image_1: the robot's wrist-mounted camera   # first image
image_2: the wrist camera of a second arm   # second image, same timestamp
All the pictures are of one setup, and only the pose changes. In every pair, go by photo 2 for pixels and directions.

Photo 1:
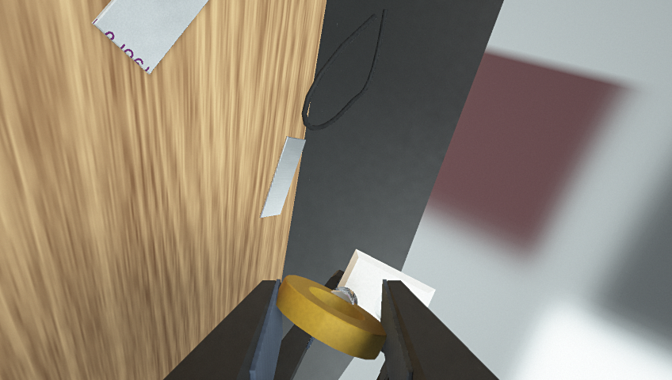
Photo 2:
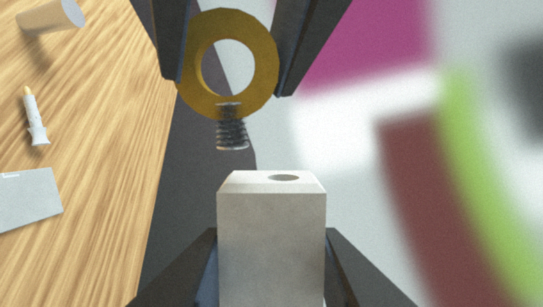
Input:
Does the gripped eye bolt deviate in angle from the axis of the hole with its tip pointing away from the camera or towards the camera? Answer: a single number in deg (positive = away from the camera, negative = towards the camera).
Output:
+1

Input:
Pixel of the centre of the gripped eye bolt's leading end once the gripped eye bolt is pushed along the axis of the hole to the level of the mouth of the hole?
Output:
[233, 180]

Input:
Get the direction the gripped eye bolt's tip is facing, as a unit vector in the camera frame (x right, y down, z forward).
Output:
[0.06, 0.98, 0.17]

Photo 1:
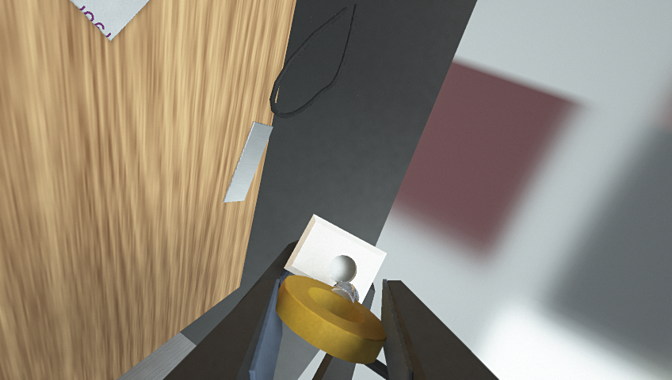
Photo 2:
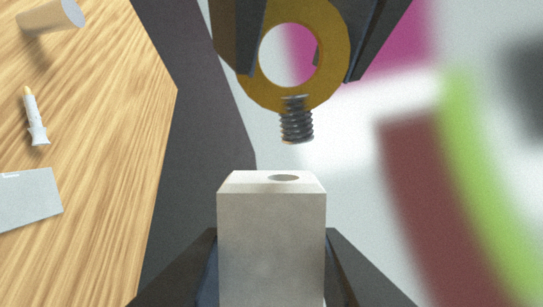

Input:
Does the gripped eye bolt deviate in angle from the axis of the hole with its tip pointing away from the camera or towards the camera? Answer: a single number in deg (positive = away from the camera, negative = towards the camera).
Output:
+10

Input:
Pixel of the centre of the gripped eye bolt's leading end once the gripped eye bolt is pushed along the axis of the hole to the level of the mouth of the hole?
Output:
[297, 182]

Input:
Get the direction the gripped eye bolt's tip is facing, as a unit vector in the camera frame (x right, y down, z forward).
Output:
[0.12, 0.95, 0.30]

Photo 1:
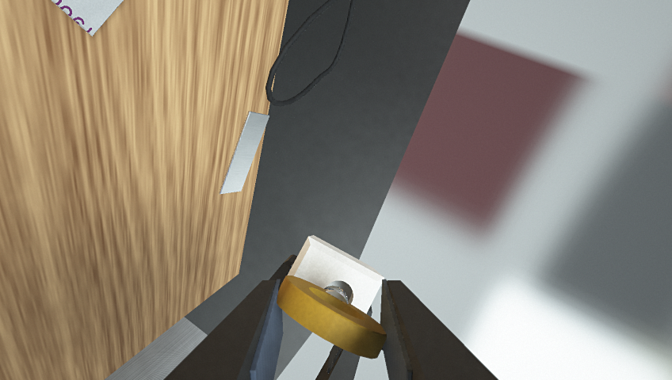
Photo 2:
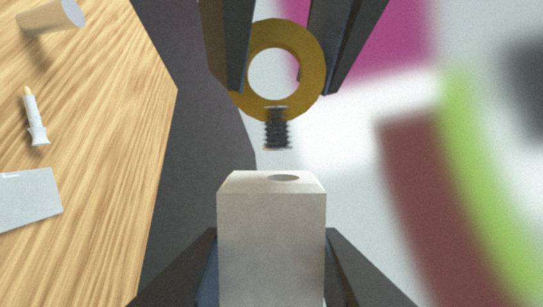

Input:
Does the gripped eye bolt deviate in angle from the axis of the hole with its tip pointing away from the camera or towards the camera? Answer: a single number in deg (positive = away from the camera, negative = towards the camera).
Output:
-2

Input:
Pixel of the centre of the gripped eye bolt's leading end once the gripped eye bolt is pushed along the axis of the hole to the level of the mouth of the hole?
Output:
[277, 178]

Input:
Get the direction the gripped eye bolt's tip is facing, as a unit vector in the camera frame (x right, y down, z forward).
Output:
[0.04, 0.99, 0.10]

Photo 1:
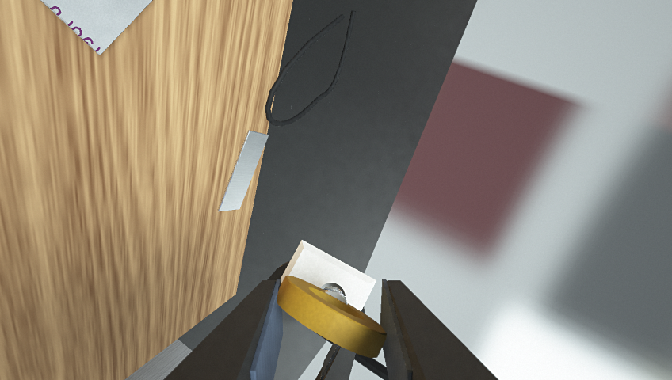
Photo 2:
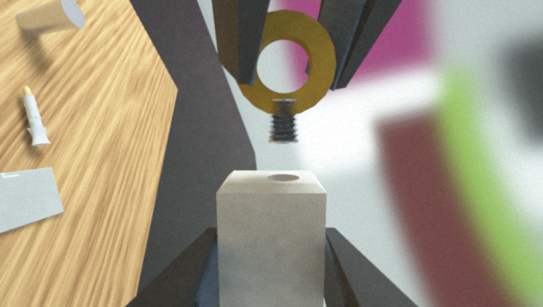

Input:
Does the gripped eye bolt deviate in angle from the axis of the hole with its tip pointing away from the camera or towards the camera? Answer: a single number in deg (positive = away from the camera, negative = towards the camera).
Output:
0

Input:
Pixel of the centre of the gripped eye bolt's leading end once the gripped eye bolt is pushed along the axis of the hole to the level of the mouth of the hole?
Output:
[283, 177]

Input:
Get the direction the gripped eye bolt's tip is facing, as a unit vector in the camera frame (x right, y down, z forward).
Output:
[0.00, 0.99, 0.14]

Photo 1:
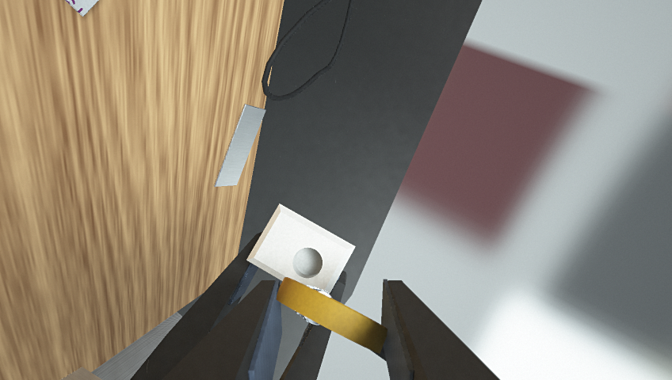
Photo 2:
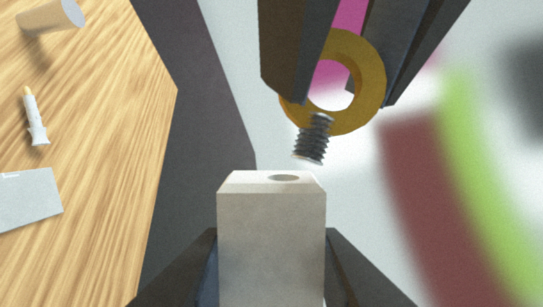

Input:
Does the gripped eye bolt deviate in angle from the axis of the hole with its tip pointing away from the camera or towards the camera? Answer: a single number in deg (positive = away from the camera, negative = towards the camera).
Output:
-13

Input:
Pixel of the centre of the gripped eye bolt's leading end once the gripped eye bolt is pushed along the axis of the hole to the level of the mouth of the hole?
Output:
[305, 185]

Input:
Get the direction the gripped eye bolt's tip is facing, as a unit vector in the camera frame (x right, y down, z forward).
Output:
[-0.30, 0.95, -0.06]

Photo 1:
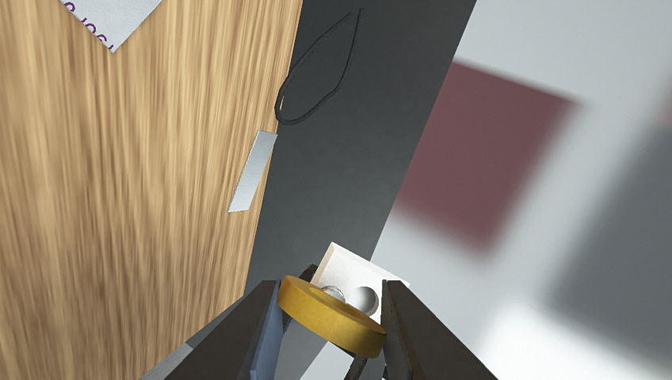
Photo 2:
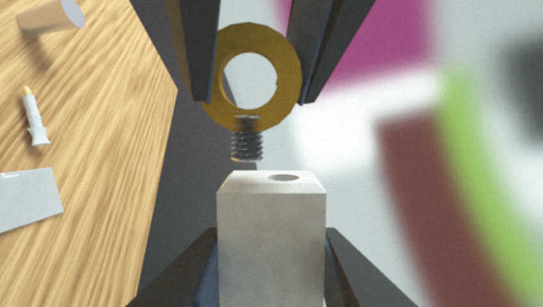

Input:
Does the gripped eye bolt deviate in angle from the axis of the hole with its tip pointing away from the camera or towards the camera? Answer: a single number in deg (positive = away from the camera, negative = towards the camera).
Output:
0

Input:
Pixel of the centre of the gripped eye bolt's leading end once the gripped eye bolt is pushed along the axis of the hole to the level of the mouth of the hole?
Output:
[247, 180]

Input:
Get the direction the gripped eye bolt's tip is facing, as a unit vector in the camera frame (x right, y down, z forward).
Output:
[-0.03, 0.99, 0.14]
